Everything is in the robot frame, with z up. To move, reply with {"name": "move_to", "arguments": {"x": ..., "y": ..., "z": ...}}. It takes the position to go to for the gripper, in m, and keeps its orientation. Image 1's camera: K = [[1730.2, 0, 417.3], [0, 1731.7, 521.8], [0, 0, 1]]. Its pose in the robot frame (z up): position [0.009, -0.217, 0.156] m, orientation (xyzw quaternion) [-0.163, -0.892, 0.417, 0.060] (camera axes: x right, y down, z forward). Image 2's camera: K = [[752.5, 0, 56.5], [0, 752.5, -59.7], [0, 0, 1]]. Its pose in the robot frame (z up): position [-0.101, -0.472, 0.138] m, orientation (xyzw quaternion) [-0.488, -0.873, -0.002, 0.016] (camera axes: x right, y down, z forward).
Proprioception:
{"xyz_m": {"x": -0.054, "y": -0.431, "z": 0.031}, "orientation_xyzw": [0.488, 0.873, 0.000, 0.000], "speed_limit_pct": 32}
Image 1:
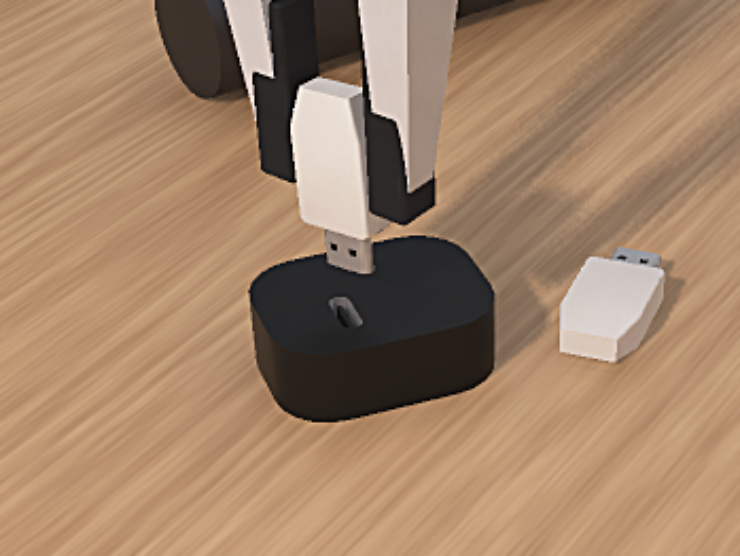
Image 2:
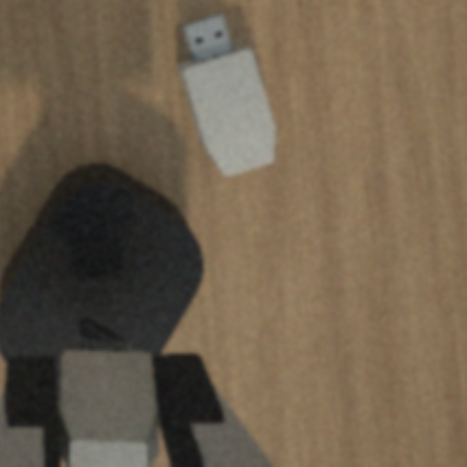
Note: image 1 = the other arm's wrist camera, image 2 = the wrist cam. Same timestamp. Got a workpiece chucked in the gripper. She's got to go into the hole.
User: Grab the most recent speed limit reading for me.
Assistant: 32%
